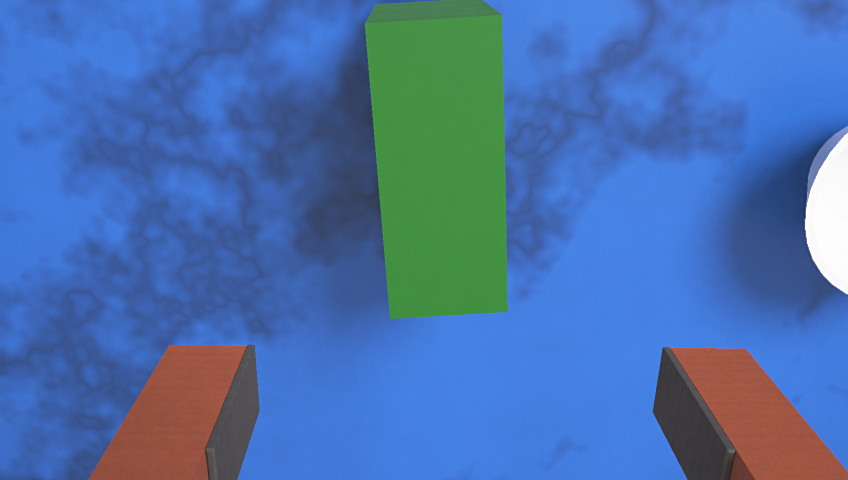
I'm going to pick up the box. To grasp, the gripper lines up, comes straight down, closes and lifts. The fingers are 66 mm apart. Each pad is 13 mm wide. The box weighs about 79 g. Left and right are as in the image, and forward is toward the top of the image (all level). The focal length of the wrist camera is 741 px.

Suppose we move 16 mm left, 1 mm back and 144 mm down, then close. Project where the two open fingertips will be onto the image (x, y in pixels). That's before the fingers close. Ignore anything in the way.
(291, 153) and (482, 155)

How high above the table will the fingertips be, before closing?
58 mm

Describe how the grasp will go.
A finger hits the box on the way in.

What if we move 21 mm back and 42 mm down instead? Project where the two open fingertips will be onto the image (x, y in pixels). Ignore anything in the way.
(300, 356) and (590, 357)
